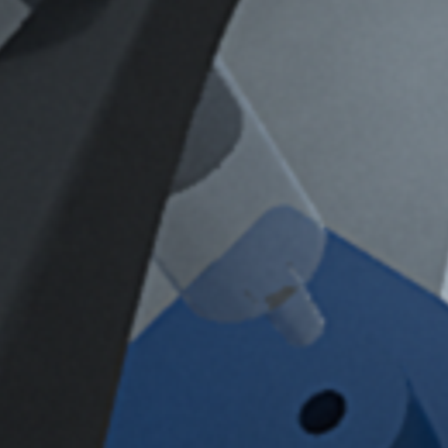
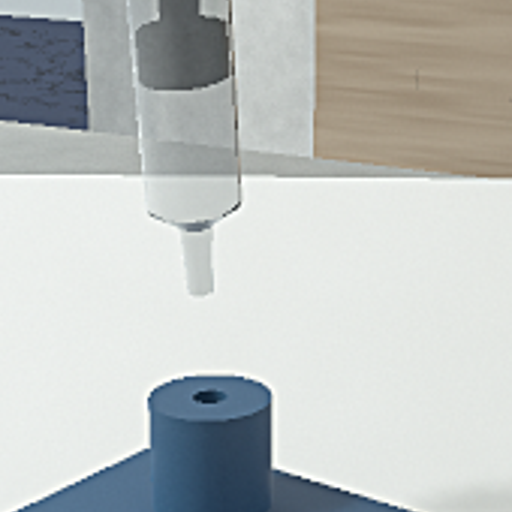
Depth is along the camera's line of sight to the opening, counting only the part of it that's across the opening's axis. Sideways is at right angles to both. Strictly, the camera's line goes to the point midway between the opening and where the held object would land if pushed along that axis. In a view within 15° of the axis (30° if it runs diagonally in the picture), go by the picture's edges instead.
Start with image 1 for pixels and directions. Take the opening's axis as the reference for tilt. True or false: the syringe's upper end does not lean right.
true

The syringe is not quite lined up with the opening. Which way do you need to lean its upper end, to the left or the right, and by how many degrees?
To the right, 2.5°

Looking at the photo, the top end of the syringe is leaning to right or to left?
left

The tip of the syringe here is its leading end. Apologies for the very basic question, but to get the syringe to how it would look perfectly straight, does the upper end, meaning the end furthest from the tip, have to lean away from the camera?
No

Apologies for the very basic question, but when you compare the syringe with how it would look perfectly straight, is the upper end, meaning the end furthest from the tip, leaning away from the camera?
Yes

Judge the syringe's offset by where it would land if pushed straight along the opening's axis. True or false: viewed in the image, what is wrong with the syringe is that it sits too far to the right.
True

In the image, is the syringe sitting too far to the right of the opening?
Yes
